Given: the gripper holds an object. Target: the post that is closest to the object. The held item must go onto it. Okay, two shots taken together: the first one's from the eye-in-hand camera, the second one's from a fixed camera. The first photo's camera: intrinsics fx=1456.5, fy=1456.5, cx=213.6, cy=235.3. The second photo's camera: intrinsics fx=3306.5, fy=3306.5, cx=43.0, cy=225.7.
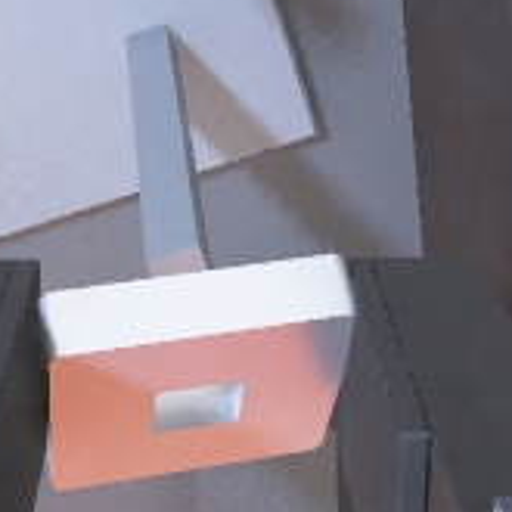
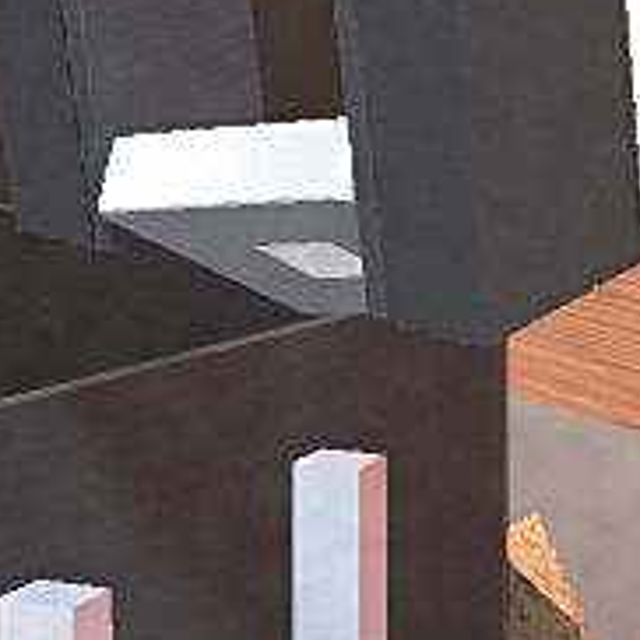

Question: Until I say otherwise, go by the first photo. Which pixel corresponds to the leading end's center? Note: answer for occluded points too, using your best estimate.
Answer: (184,347)

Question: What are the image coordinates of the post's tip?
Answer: (181,275)

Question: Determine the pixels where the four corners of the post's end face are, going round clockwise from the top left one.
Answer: (145,261), (198,244), (215,288), (163,305)

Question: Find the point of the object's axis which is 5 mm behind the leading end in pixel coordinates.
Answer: (194,390)

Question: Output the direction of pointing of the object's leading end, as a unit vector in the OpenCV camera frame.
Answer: [-0.21, -0.82, 0.53]

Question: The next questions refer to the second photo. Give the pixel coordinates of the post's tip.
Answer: (340,458)

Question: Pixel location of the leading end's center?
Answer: (322,260)

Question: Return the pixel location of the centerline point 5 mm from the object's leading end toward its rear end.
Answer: (333,206)

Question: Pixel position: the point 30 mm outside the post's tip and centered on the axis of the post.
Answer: (339,123)

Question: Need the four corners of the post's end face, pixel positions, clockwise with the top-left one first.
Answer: (293,462), (323,449), (387,455), (358,469)

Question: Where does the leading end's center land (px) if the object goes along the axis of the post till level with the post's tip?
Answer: (323,466)

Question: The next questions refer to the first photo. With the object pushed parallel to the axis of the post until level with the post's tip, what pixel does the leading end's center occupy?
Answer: (172,251)

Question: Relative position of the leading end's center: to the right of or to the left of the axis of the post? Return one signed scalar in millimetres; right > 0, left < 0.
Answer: -0.6

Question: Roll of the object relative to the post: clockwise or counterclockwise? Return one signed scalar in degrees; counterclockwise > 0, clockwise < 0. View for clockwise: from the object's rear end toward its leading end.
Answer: -18.5

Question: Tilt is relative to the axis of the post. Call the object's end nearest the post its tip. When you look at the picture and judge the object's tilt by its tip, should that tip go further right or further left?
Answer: The tip should go further right.

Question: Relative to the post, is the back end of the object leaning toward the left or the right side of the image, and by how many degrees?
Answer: Toward the right side, 5.2 degrees

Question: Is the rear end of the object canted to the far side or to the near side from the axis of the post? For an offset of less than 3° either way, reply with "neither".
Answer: far side

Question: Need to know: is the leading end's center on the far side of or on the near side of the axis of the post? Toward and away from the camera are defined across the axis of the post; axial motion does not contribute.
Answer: near side

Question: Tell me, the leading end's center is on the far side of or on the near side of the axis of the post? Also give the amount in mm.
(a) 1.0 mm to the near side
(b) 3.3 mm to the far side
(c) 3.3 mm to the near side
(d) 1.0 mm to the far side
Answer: c
